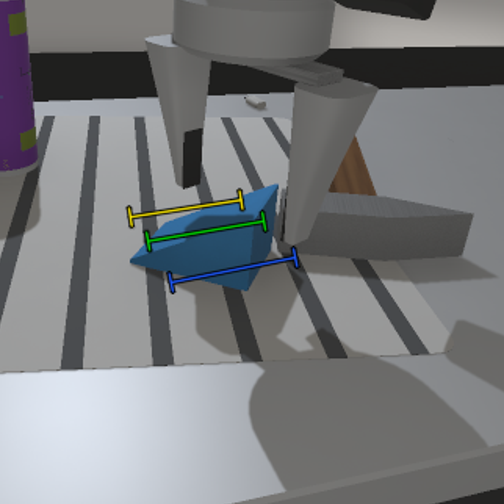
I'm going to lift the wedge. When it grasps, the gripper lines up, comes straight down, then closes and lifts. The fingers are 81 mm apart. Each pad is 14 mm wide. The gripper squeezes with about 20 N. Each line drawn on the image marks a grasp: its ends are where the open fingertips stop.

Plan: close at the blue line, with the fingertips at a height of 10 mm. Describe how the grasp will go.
It slips out as the fingers close.
